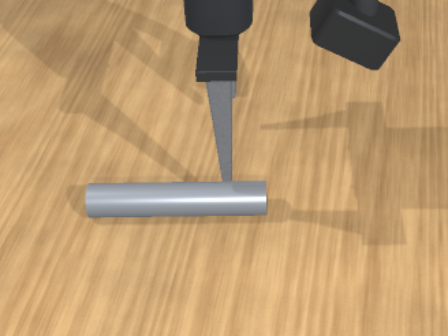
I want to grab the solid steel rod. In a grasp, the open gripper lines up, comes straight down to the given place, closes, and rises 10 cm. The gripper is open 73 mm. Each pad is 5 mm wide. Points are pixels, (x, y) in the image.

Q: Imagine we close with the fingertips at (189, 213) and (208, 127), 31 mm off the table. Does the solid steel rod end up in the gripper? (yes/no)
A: no
